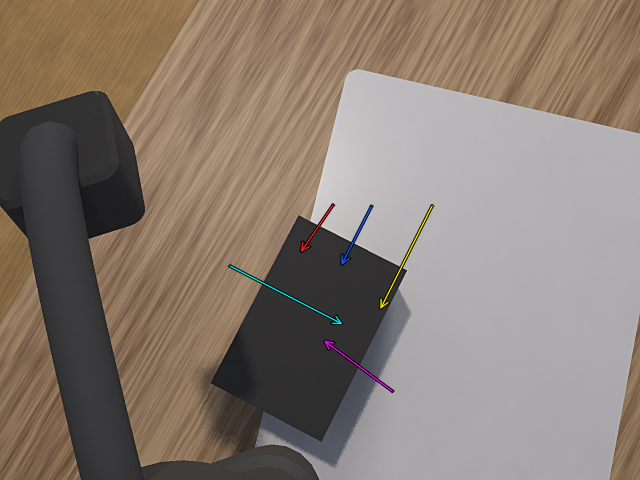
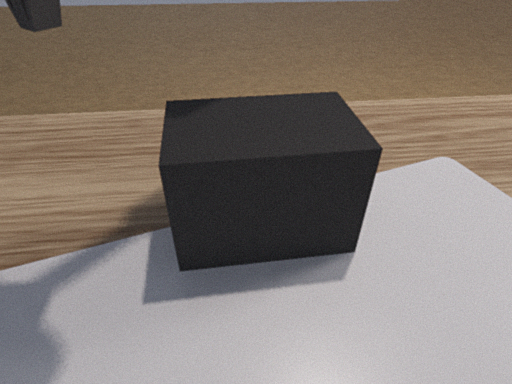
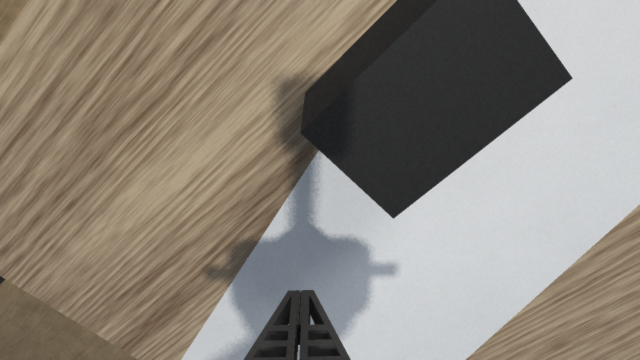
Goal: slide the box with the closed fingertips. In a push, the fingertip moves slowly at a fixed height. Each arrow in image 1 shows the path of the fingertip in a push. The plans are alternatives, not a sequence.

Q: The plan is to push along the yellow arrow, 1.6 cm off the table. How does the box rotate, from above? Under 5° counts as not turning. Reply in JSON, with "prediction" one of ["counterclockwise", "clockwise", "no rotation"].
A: {"prediction": "clockwise"}

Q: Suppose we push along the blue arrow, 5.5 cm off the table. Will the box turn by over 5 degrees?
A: No.
